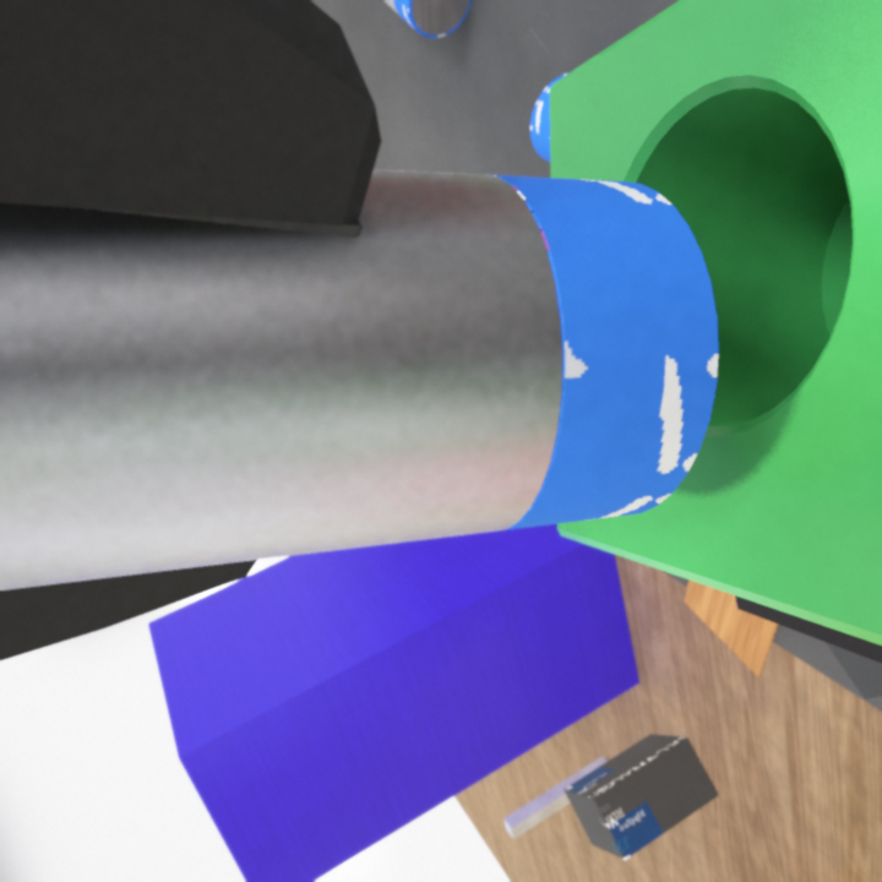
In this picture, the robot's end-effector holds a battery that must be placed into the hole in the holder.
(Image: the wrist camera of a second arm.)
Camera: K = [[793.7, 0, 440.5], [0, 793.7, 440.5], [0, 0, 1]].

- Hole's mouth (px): (704, 264)
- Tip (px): (612, 352)
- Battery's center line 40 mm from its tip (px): (61, 372)
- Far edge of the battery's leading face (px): (537, 345)
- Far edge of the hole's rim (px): (609, 271)
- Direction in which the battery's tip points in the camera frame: [0.94, -0.07, 0.35]
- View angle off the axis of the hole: 49°
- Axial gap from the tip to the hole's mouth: 9.8 mm
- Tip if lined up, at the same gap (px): (607, 261)
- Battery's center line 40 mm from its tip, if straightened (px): (59, 366)
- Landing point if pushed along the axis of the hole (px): (709, 350)
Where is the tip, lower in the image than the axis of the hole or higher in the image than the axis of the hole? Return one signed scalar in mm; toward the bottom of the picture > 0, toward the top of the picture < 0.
7.1
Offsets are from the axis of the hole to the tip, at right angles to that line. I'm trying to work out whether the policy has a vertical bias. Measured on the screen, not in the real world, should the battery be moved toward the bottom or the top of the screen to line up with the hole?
Top
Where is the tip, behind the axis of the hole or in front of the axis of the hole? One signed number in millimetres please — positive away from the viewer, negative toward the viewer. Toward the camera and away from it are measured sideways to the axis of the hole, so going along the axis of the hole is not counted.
-1.2
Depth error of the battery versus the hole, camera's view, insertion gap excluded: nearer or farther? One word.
nearer
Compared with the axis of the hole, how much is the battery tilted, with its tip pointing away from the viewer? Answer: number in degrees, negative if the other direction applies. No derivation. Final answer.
-2
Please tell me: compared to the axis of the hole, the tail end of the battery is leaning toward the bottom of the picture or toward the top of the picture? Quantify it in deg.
Down, 1°
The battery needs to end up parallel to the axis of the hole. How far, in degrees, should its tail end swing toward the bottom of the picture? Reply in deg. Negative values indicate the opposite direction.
-1
